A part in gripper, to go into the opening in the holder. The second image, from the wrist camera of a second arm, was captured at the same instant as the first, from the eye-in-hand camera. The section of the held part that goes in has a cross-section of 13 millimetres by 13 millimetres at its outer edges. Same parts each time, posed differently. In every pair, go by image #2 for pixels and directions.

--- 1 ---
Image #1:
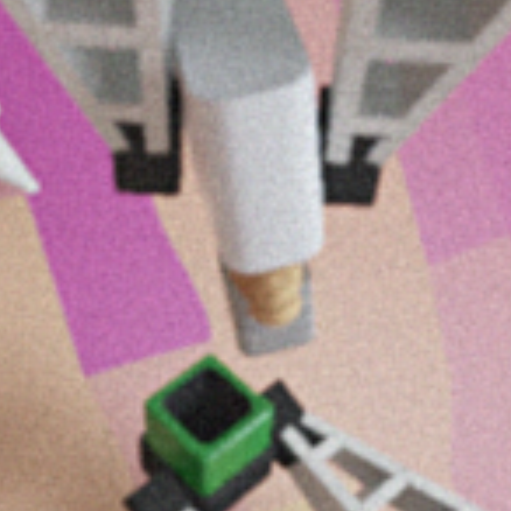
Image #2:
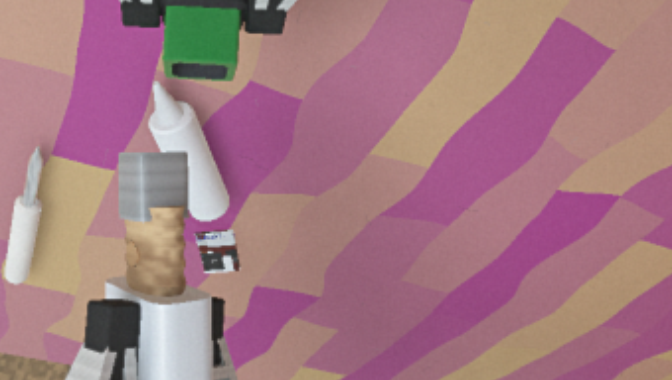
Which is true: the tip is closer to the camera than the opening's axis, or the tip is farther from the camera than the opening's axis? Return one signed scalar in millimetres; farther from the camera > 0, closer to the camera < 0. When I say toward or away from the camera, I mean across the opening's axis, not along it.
-4.3
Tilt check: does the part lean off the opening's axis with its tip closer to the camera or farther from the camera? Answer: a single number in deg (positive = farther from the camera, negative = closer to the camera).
-7
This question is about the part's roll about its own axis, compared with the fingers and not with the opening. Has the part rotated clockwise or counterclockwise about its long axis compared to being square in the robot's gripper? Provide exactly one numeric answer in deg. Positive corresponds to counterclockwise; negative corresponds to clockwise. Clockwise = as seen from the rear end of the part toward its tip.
15
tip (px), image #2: (152, 152)
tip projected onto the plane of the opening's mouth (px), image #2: (159, 63)
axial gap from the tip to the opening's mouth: 20.6 mm

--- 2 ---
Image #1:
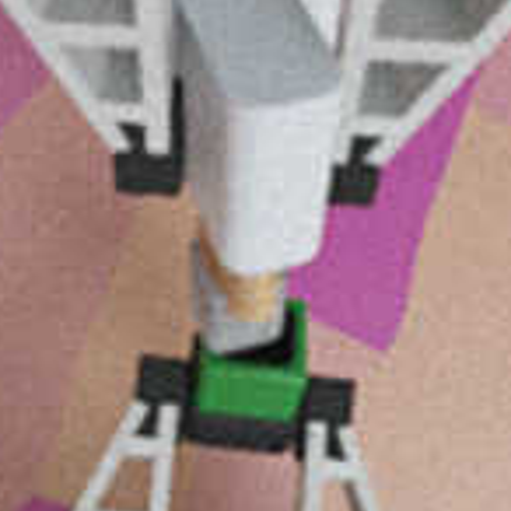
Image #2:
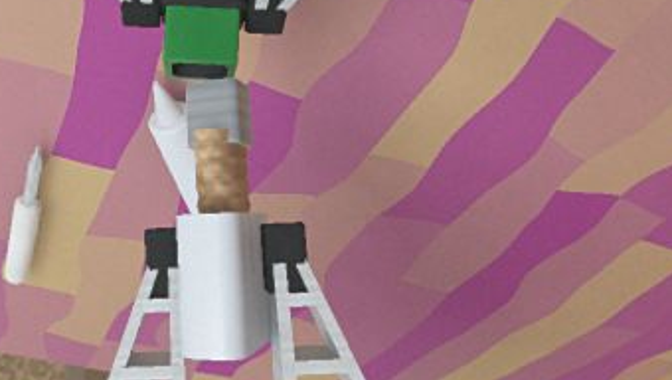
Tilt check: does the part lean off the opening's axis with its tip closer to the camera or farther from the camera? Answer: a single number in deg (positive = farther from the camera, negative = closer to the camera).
0
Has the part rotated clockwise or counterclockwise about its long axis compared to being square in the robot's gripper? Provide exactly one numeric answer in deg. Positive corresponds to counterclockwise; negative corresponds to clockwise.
22
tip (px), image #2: (217, 85)
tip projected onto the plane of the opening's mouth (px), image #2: (218, 72)
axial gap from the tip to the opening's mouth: 3.3 mm

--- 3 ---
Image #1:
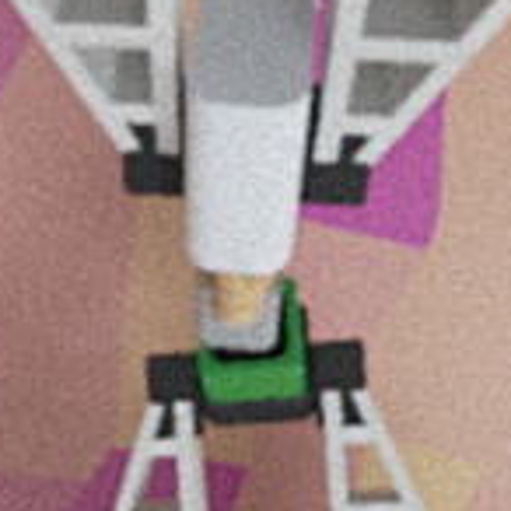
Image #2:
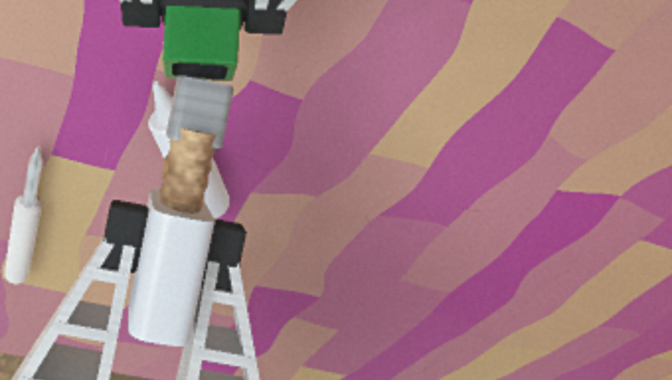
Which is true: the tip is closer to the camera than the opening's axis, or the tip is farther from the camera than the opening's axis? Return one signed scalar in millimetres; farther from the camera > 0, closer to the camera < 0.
0.6
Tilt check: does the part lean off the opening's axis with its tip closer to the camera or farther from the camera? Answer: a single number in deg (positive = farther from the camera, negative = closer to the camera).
-13
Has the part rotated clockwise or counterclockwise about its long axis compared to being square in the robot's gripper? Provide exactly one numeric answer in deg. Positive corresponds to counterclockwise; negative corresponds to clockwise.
-2
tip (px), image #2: (205, 80)
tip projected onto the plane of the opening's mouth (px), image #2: (205, 72)
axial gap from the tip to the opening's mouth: 2.1 mm

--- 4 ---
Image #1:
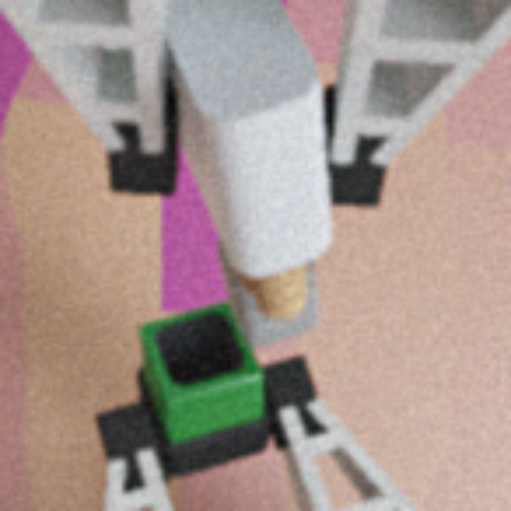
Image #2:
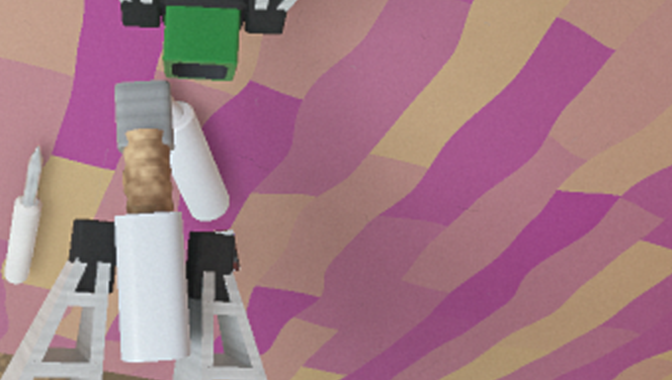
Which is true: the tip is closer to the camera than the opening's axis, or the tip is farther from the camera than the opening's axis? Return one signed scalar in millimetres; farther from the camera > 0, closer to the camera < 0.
0.5
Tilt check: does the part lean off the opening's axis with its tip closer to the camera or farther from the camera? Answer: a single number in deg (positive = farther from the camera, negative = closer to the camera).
1
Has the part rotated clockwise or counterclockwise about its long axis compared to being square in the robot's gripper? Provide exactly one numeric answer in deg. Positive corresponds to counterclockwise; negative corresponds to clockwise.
21
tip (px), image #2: (143, 87)
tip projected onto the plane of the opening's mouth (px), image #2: (144, 68)
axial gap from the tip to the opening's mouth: 4.8 mm

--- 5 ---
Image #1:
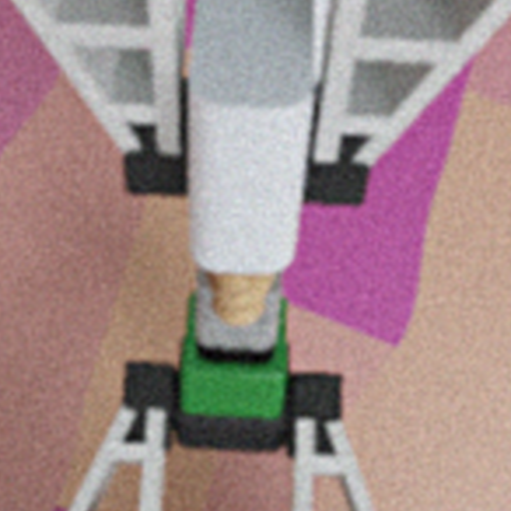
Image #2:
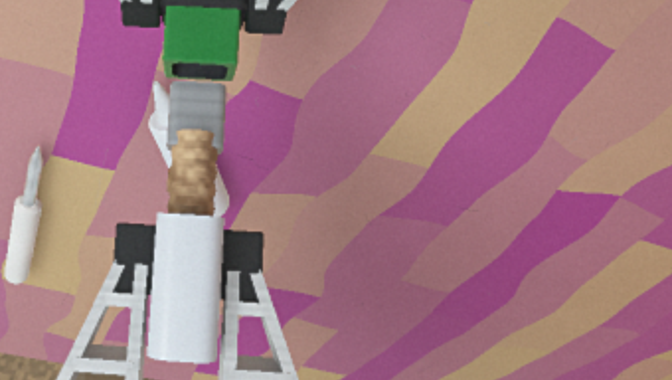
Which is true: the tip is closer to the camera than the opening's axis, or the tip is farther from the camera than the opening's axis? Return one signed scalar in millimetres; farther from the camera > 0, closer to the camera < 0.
0.0
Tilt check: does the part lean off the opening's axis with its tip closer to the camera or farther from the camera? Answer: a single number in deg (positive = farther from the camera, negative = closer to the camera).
0
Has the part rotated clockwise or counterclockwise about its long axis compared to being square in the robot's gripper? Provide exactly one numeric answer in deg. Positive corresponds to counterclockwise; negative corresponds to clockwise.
0
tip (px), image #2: (198, 88)
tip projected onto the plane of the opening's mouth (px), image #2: (199, 71)
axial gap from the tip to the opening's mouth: 4.1 mm

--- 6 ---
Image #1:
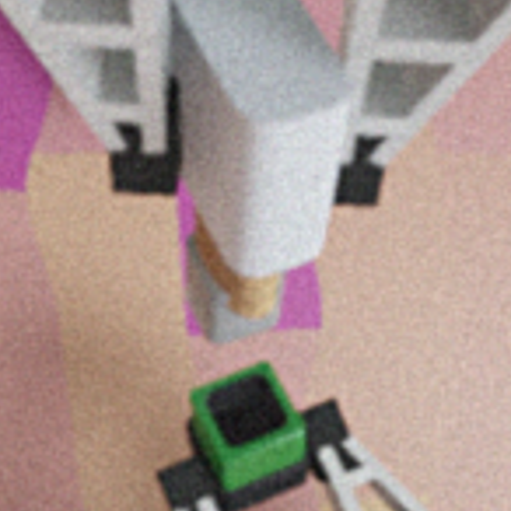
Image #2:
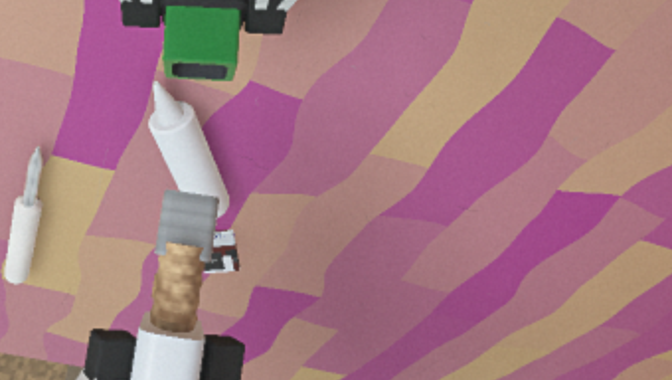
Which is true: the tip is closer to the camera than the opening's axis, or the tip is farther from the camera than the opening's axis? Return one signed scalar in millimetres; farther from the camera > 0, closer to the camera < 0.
4.8
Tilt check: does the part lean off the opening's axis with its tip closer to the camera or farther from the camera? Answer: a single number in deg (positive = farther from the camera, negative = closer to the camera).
0
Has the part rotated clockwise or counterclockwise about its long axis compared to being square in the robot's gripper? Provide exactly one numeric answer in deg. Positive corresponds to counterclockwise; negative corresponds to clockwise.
26
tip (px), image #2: (191, 194)
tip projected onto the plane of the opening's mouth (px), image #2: (198, 76)
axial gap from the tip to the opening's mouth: 28.9 mm
